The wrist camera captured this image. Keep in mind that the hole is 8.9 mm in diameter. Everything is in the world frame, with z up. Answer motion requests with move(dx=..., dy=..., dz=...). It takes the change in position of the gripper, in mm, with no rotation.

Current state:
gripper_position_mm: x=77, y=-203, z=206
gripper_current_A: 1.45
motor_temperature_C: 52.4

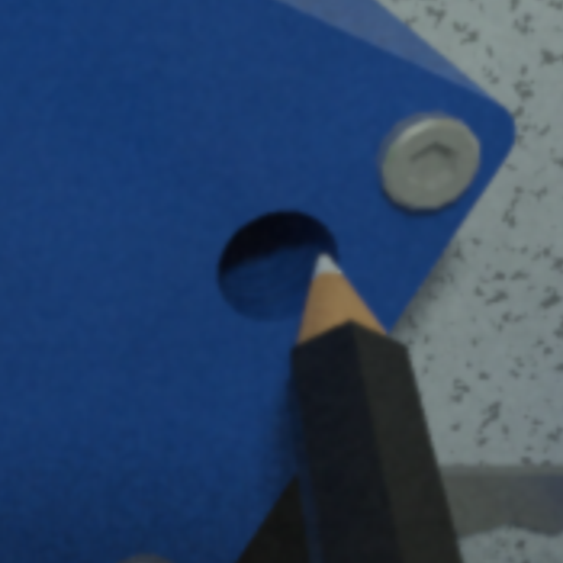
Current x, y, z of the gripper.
x=77, y=-203, z=206
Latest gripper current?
1.45 A
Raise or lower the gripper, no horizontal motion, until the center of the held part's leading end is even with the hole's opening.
move(dx=0, dy=0, dz=-4)
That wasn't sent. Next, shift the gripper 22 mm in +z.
move(dx=0, dy=0, dz=22)
